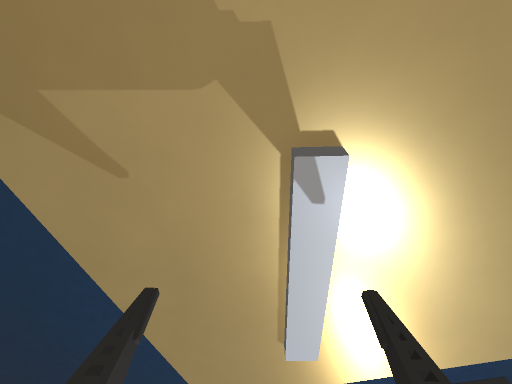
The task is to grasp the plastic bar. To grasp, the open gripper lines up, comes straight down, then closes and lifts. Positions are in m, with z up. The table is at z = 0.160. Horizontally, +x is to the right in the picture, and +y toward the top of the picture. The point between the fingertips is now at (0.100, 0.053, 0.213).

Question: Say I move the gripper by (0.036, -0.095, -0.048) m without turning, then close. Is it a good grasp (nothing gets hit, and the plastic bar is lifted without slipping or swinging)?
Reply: Yes.

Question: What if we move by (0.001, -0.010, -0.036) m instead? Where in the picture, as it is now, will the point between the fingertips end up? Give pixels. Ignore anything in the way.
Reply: (260, 255)

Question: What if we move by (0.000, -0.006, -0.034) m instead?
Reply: (260, 251)

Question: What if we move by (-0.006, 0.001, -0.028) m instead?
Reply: (249, 249)

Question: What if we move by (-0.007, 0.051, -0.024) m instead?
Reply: (245, 172)

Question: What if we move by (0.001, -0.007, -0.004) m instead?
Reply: (262, 295)

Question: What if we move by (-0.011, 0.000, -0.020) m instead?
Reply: (239, 260)

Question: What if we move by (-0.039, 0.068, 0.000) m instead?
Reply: (147, 154)

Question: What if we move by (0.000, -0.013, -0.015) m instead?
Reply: (259, 284)
